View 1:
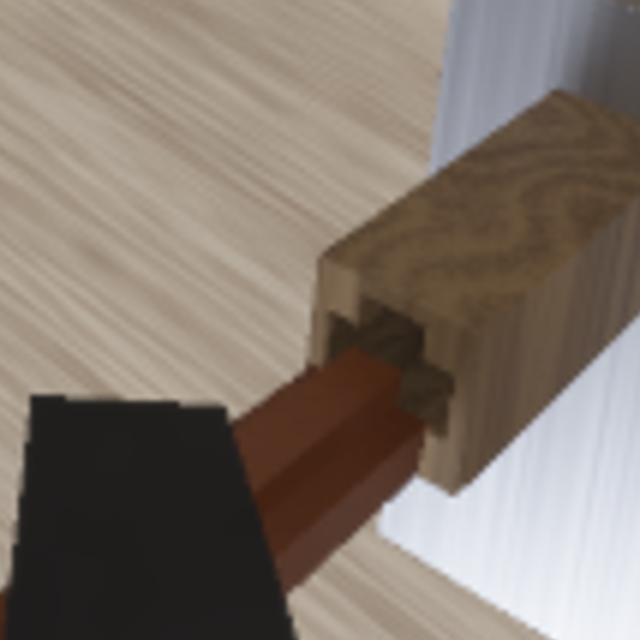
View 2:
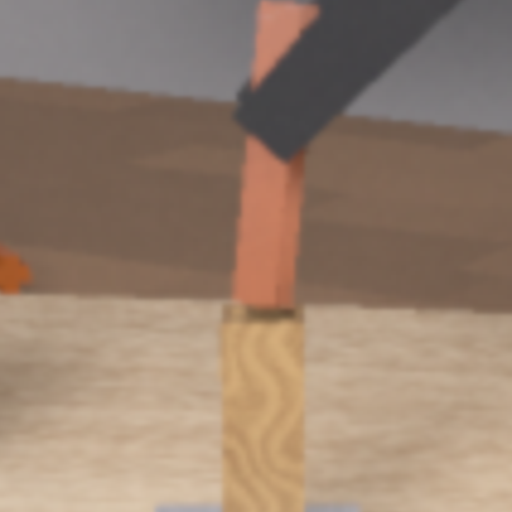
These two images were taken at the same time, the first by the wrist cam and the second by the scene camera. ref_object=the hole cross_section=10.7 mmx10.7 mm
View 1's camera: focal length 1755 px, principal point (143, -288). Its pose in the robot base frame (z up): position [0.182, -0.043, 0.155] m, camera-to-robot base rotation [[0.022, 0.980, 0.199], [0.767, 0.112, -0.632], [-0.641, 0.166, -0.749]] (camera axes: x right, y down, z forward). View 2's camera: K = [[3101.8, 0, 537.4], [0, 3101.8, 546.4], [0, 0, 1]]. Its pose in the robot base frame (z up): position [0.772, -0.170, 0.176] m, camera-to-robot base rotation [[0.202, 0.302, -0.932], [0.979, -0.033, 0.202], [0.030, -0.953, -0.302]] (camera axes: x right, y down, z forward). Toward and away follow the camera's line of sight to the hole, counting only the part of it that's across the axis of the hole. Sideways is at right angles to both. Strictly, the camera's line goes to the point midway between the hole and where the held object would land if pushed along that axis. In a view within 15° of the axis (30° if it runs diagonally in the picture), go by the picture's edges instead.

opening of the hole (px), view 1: (385, 374)
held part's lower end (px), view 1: (363, 419)
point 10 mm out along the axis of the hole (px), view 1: (310, 437)
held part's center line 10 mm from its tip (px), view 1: (300, 471)
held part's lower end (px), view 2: (262, 304)
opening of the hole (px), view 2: (263, 313)
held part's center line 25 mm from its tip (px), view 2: (275, 156)
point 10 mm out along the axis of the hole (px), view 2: (263, 255)
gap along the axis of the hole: 2.3 mm
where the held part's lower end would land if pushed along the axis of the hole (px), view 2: (262, 317)
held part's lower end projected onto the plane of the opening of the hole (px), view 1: (379, 405)
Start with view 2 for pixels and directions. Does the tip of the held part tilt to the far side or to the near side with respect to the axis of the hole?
near side
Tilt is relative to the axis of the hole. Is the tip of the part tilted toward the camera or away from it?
toward
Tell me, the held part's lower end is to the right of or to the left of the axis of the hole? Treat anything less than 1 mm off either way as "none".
none
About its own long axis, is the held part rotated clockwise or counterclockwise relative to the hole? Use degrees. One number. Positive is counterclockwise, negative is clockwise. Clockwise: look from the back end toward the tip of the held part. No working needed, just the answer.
-1
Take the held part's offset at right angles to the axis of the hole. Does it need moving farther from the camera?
Yes.
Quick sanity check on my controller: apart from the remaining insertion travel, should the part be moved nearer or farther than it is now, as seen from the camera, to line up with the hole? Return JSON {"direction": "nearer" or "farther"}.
{"direction": "farther"}
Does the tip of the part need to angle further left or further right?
Further right
